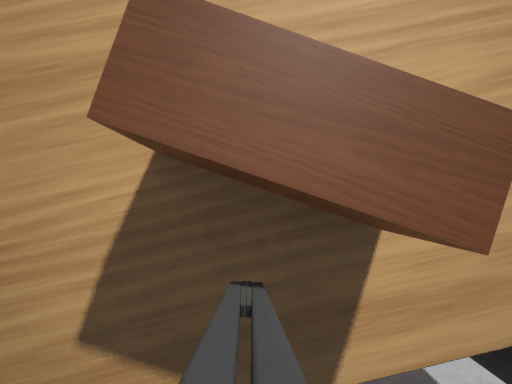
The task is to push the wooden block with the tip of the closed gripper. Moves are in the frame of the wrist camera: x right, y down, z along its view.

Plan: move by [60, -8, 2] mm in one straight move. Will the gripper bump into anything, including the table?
No

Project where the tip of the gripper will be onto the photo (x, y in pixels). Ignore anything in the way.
[366, 269]
